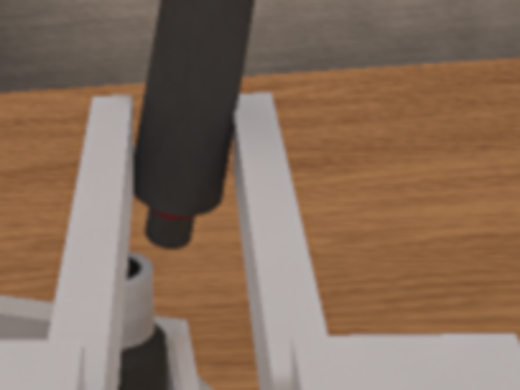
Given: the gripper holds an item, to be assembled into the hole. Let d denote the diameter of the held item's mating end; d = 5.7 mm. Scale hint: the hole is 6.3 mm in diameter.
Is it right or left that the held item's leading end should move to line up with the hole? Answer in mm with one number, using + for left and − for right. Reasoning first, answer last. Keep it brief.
Tip at (167, 236), hole at (114, 268)
Gap along the axis ≈ 2.6 mm
Pushed straight in, it lands at (168, 256)
Its miss has a component of 53.6 px right
Scale that way ≈ 8.56 px/mm
Offset = 53.6 / 8.56 = 6.3 mm
Final answer: 6.3
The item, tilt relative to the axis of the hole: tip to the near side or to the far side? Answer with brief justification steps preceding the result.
If it were straight, the item would be seen about 64° from end-on
It's seen about 57° from end-on
Its back end leans 64 - 57 = 7° to the near side, so its tip points to the far side
Final answer: Far side
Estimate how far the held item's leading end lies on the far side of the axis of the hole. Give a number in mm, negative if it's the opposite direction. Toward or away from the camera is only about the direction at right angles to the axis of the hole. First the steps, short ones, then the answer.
Tip at (167, 236), hole at (114, 268)
Gap along the axis ≈ 2.6 mm
Pushed straight in, it lands at (168, 256)
Its miss has a component of 9.6 px to the far side
Scale that way ≈ 4.16 px/mm
Offset = 9.6 / 4.16 = 2.3 mm
Final answer: 2.3
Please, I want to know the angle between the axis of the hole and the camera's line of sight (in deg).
63°
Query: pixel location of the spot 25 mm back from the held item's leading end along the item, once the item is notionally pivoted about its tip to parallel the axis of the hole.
(162, 29)
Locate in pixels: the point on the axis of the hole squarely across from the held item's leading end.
(114, 247)
